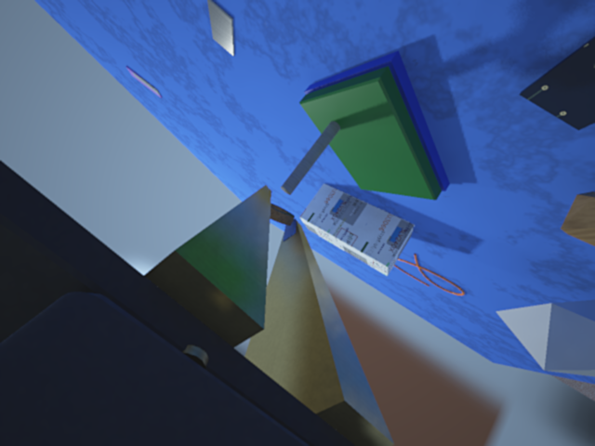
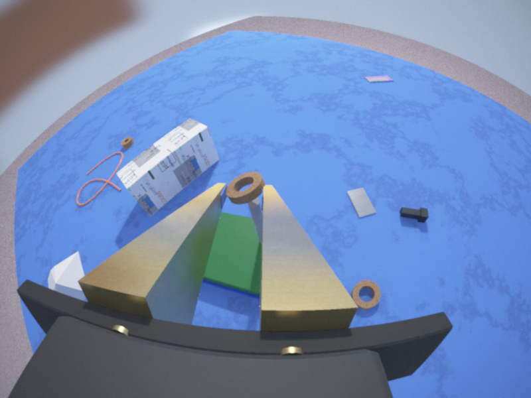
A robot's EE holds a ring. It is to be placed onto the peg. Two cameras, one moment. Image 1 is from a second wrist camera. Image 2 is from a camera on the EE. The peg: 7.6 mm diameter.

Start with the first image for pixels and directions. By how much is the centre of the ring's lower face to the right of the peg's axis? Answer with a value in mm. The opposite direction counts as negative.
1.8
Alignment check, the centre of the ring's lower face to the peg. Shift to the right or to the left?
Left
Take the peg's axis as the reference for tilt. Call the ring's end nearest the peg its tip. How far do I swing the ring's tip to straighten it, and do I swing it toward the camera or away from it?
17°, away from the camera
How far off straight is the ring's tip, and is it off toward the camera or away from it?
17°, toward the camera
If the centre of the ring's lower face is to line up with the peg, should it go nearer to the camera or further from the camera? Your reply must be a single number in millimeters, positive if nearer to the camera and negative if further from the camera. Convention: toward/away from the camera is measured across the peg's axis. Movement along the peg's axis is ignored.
0.5
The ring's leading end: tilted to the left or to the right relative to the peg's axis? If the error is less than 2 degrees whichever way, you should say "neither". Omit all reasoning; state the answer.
Left
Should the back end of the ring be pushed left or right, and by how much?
Left, 12°
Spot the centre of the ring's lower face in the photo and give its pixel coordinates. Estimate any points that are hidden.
(276, 207)
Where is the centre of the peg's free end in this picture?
(285, 191)
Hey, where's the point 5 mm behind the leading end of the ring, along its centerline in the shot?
(273, 215)
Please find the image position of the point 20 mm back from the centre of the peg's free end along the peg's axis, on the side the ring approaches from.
(264, 218)
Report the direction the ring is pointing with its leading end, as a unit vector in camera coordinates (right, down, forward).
[0.43, -0.89, -0.11]
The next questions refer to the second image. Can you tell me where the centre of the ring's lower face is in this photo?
(247, 191)
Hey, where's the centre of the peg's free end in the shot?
(253, 201)
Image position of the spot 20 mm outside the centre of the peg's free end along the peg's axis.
(247, 180)
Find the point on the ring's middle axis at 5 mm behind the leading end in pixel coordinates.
(243, 184)
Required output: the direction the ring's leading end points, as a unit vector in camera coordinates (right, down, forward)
[0.38, 0.73, 0.57]
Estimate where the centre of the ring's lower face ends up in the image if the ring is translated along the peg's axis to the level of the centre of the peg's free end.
(250, 201)
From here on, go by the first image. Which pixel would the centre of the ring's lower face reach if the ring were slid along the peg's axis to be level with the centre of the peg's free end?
(288, 193)
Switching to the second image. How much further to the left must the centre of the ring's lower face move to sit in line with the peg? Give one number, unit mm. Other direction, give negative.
-1.8
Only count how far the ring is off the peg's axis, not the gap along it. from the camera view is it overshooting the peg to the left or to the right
to the left
